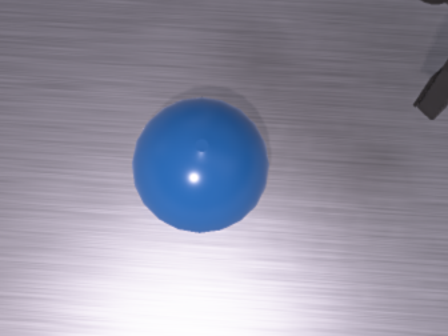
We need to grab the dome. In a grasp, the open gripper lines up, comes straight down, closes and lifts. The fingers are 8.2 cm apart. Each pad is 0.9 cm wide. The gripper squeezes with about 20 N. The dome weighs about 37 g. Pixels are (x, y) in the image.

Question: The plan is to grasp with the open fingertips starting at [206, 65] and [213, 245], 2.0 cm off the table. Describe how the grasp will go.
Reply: It slips out of the fingers as they lift.
